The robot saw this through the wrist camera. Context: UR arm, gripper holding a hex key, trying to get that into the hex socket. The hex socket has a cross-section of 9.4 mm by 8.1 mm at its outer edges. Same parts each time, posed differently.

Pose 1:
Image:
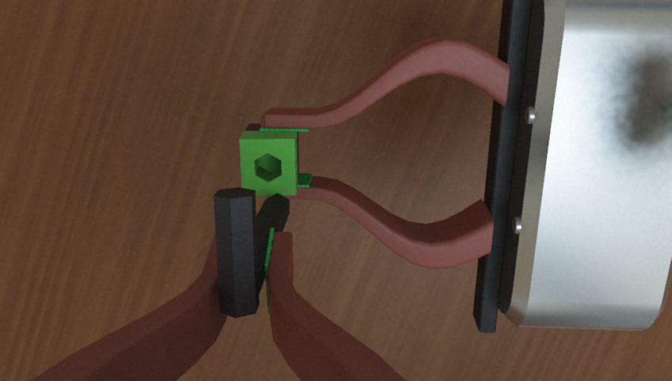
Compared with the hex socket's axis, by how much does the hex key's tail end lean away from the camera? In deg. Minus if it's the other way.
-2
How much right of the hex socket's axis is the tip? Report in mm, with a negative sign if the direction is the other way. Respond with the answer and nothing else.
6.1
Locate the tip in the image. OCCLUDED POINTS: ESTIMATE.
(277, 205)
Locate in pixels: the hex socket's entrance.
(268, 167)

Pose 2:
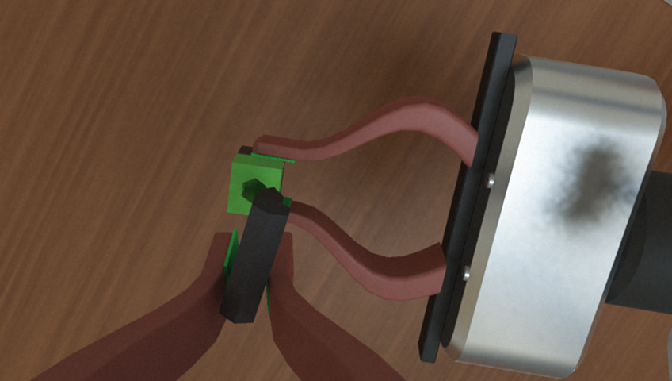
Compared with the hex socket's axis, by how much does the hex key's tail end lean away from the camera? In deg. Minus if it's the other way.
0
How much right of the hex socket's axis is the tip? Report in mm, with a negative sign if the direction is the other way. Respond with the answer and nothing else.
5.7
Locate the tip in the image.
(270, 198)
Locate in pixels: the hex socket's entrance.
(253, 191)

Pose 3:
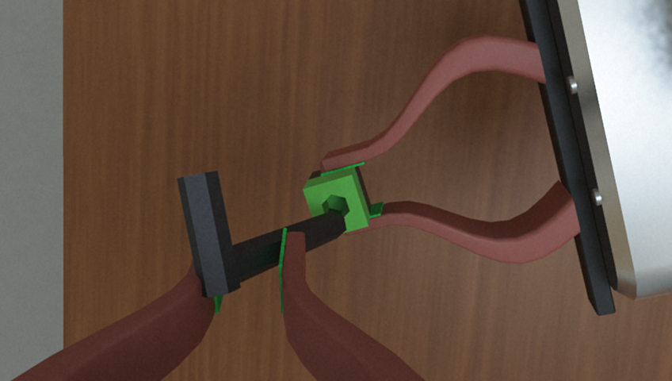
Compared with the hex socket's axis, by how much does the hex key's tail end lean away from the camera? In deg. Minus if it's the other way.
-2
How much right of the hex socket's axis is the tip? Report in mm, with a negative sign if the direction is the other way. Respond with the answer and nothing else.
1.4
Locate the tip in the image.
(335, 224)
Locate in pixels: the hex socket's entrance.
(335, 207)

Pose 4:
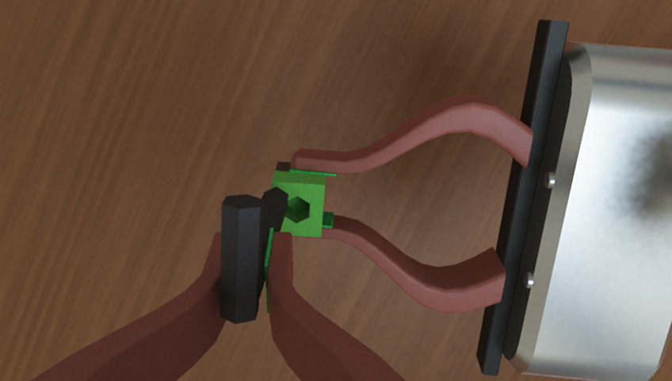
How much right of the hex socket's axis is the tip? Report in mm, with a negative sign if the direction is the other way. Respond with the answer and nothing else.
-7.0
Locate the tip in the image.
(276, 199)
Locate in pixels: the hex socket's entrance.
(296, 209)

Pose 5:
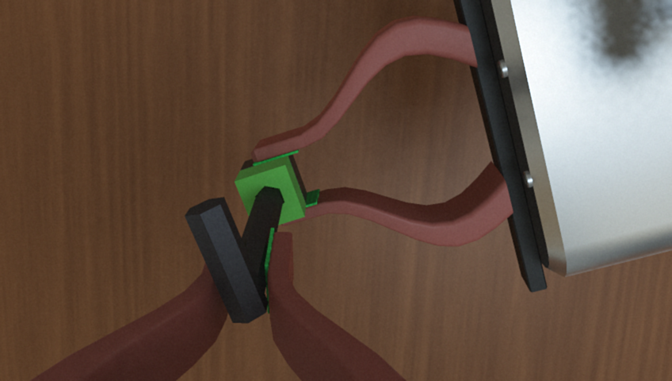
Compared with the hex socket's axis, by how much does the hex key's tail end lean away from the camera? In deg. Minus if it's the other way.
0
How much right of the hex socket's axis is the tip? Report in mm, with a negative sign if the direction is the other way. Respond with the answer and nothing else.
-0.1
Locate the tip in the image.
(269, 198)
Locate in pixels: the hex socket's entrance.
(269, 199)

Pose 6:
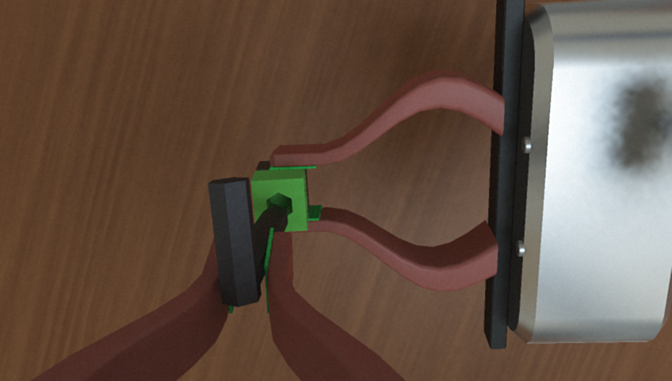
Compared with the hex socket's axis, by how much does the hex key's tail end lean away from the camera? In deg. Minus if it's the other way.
-8
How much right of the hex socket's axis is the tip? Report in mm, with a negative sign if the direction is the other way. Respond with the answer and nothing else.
-0.4
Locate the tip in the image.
(275, 216)
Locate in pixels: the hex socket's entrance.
(279, 206)

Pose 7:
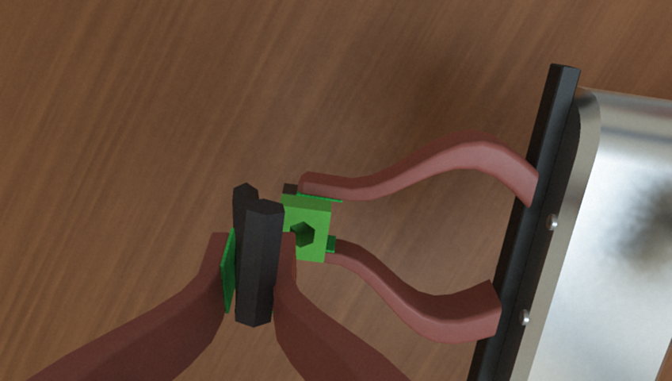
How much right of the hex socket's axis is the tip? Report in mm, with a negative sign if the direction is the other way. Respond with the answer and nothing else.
-20.2
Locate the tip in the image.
(244, 194)
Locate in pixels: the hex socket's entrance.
(301, 234)

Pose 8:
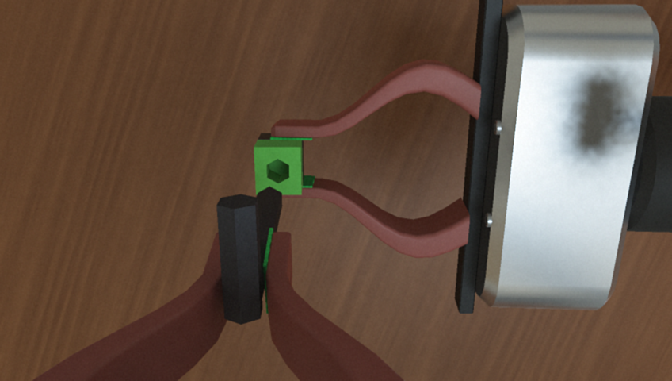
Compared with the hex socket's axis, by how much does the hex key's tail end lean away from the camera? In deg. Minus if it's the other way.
0
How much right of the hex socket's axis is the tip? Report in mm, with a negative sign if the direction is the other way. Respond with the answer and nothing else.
0.0
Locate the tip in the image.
(270, 198)
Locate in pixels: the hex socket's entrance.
(278, 171)
